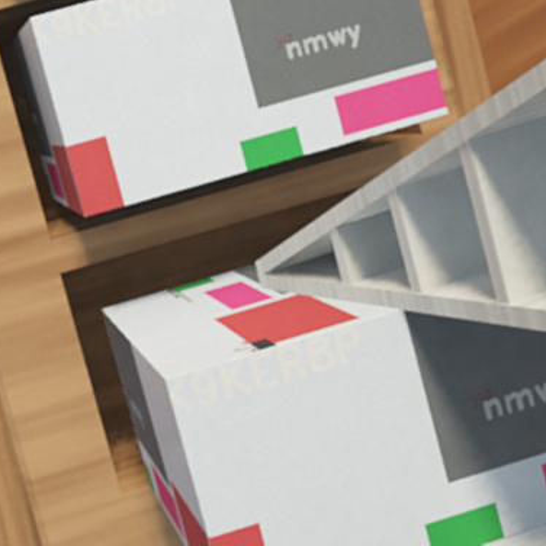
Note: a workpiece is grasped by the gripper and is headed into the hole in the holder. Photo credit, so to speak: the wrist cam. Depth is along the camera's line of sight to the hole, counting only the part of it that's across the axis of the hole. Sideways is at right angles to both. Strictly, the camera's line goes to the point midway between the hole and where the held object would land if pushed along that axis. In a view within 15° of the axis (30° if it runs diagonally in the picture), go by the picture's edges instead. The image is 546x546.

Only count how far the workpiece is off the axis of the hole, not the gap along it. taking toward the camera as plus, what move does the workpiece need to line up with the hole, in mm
+1.2 mm

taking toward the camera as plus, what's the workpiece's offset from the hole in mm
-1.2 mm

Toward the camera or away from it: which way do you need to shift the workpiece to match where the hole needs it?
Toward

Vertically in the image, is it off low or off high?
Low

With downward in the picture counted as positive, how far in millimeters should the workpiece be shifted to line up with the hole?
-1.1 mm
